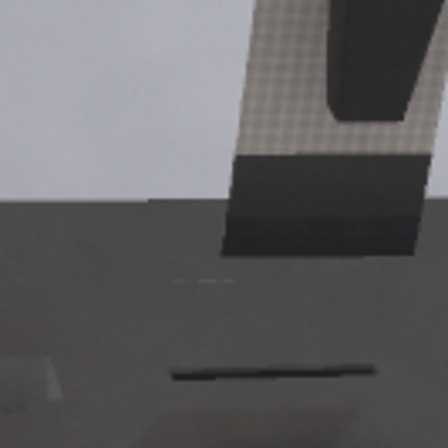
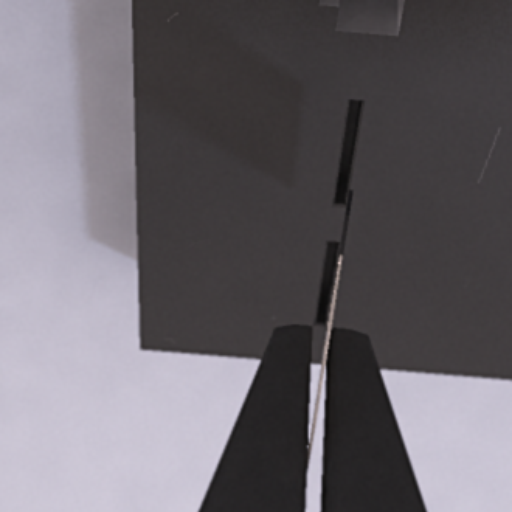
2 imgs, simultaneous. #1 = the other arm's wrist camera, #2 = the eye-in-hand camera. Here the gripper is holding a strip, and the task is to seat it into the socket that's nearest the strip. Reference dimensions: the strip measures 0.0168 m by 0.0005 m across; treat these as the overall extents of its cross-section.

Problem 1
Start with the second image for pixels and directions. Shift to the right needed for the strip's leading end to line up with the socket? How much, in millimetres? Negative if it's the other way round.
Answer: 0
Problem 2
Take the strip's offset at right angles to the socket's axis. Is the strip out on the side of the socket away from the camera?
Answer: Yes
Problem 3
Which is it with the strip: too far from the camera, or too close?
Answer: Too far from the camera, 3 mm.
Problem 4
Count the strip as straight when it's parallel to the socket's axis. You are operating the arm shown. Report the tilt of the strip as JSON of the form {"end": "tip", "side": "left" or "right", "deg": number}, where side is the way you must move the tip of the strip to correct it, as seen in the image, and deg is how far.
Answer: {"end": "tip", "side": "left", "deg": 6}
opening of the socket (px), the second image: [347, 156]
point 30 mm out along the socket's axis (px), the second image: [342, 350]
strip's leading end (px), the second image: [343, 238]
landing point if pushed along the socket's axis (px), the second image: [344, 171]
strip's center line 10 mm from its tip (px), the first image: [334, 153]
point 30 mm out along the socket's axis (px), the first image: [311, 48]
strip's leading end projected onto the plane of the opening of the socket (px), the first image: [304, 371]
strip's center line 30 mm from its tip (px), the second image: [310, 446]
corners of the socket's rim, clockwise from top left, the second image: [349, 101], [362, 102], [345, 206], [333, 205]
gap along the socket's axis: 11 mm
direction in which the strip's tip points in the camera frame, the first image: [-0.12, 0.82, 0.56]
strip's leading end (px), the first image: [318, 255]
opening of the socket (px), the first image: [274, 372]
